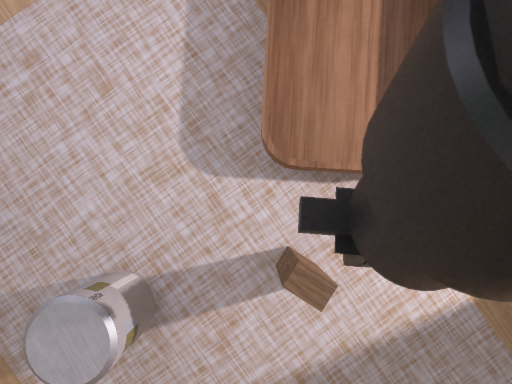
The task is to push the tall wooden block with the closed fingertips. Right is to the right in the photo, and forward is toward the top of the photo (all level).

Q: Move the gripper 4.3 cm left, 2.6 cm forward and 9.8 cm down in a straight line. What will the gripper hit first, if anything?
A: Nothing
